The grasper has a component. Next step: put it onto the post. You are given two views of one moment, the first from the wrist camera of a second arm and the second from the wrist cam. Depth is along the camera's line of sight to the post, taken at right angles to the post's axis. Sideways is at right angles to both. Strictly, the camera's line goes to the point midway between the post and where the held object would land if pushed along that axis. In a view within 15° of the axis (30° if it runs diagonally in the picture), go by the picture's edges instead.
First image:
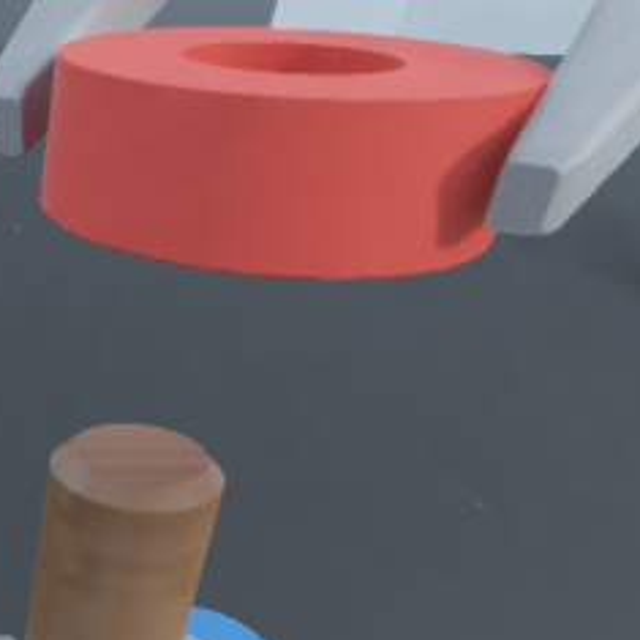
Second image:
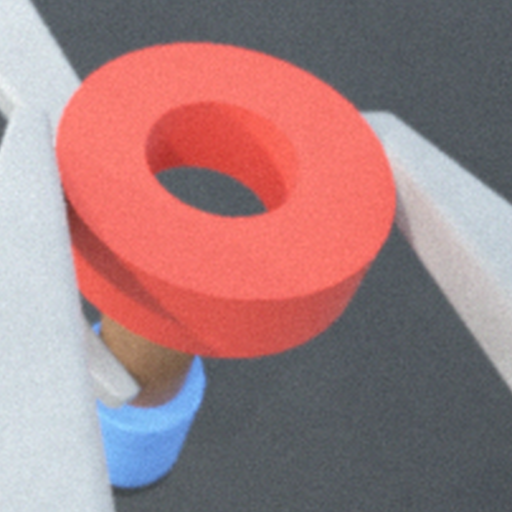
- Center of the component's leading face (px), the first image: (253, 211)
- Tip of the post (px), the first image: (139, 452)
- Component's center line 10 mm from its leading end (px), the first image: (279, 103)
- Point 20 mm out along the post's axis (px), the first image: (177, 266)
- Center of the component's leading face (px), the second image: (201, 220)
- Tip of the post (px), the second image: (177, 239)
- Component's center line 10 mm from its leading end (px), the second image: (215, 175)
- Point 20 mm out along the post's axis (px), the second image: (200, 163)
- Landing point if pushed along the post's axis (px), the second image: (173, 306)
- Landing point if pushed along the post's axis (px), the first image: (204, 417)
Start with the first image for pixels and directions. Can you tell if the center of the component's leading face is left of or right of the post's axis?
Right
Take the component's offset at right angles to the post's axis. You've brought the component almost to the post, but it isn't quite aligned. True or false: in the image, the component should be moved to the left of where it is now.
True
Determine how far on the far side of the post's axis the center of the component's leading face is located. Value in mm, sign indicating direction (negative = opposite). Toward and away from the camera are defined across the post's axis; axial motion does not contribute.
11.8
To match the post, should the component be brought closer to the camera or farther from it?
Closer
